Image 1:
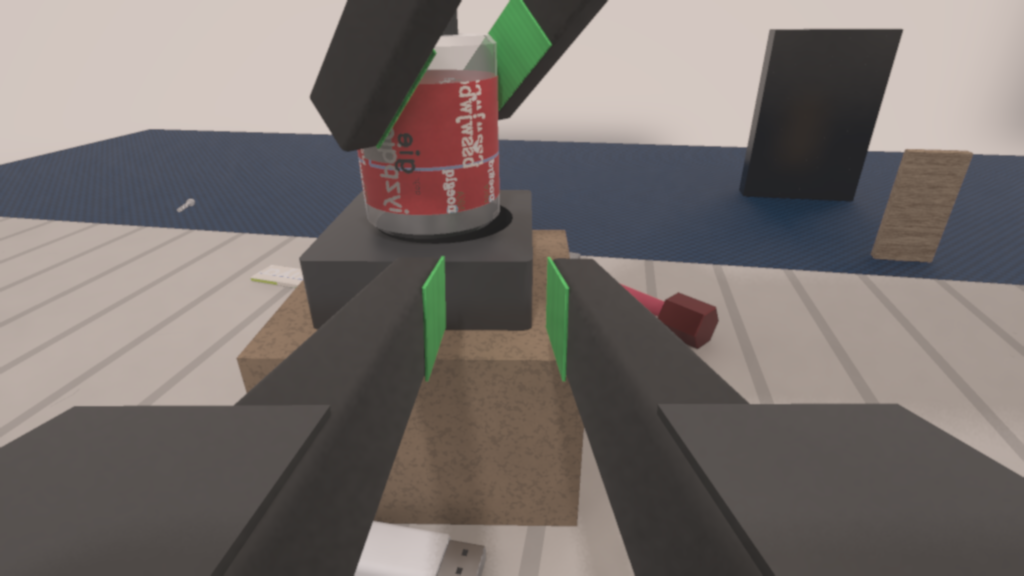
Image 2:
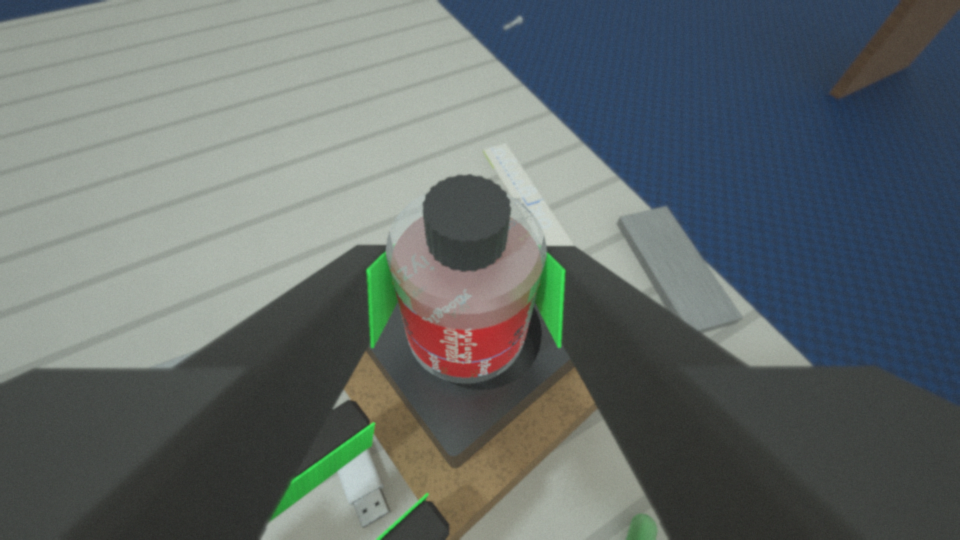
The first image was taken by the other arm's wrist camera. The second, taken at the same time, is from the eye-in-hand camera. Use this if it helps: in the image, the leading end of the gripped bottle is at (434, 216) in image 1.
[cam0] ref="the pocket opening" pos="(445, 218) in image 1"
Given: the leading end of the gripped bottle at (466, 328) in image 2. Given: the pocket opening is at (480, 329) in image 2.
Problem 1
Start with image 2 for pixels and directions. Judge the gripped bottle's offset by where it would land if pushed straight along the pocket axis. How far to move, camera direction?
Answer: 0.7 mm away from the camera.

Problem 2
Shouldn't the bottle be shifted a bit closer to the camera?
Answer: No

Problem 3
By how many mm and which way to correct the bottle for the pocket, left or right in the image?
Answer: 4.9 mm right
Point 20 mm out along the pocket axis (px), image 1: (441, 155)
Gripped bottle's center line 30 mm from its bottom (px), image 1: (426, 116)
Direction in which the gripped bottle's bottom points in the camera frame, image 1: [0.01, 0.89, 0.45]
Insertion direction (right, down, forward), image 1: [0.01, 0.89, 0.45]
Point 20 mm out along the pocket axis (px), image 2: (482, 301)
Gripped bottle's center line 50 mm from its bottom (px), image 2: (466, 240)
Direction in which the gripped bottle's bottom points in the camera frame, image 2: [-0.03, 0.55, 0.83]
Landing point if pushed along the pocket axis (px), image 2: (466, 330)
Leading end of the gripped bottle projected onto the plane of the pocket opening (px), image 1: (435, 222)

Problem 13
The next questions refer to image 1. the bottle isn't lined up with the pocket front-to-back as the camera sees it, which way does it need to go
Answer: back, away from the camera

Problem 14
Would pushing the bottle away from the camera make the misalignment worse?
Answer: No
